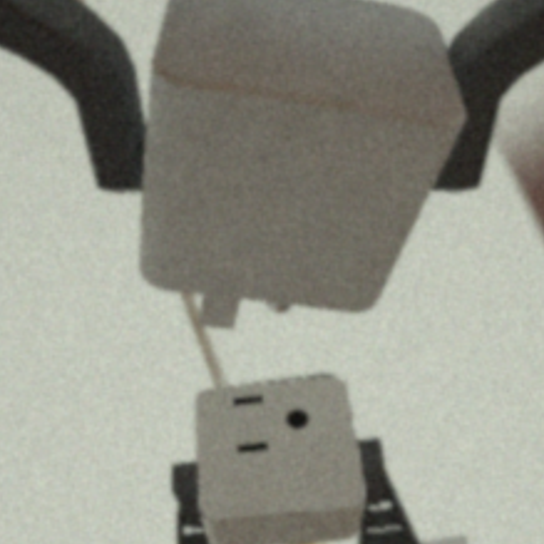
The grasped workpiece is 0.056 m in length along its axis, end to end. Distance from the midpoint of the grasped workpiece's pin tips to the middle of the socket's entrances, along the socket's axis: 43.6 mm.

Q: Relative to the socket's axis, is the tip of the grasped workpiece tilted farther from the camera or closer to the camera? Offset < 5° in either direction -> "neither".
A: neither
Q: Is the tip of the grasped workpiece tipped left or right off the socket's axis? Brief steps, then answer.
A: Tip at (246, 301)
50 mm back along its center line: (303, 74)
If it were straight, that would be at (227, 64)
The difference has a component of 75.8 px right
At about 7.67 px/mm, that's 75.8 / 7.67 = 9.9 mm
Its rear end leans asin(9.9 / 50) = 11° that way, so its tip points left
Final answer: left
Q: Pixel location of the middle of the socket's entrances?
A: (272, 421)
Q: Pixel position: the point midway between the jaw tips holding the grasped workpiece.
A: (288, 174)
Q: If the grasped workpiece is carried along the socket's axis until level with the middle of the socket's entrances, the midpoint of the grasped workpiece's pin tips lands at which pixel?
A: (257, 421)
